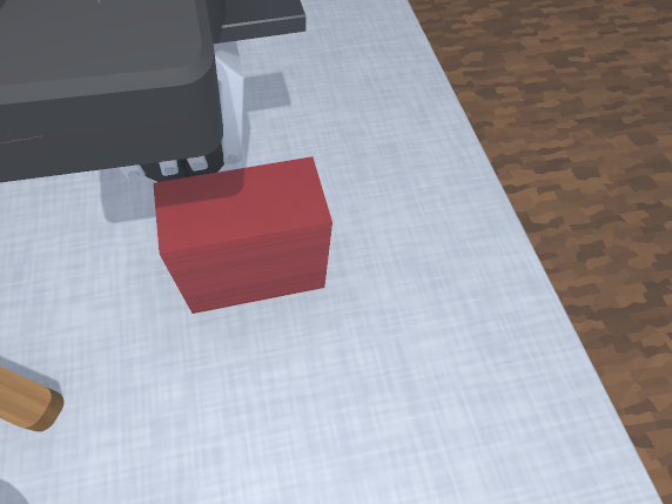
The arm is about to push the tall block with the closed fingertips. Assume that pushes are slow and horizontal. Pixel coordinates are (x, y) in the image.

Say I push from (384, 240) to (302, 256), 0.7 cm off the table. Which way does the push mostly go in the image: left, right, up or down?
left

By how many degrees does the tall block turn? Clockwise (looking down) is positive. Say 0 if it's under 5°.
0
